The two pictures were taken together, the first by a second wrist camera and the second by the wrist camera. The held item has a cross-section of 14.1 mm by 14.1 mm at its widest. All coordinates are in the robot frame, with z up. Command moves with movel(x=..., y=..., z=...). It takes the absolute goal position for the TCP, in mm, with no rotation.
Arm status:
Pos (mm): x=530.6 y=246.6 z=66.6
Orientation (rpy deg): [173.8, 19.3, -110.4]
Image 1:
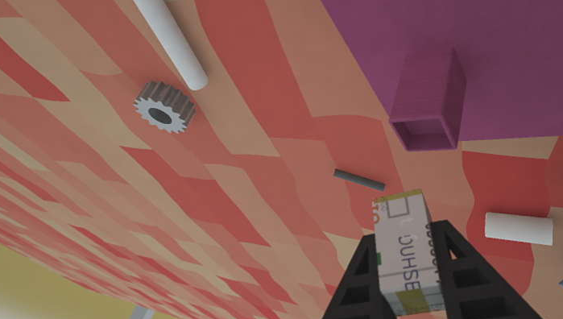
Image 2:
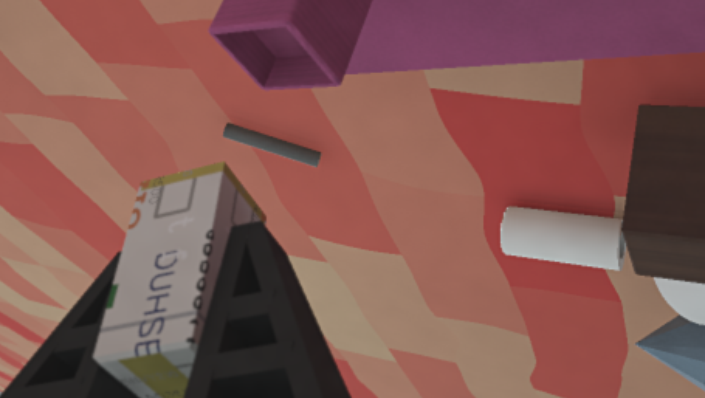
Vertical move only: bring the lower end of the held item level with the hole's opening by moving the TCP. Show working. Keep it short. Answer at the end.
Now at x=530.6 y=246.6 z=66.6
Move by x=0.0 y=0.0 z=-26.0
x: 530.6 + 0.0 = 530.6
y: 246.6 + 0.0 = 246.6
z: 66.6 - 26.0 = 40.6
Answer: movel(x=530.6, y=246.6, z=40.6)
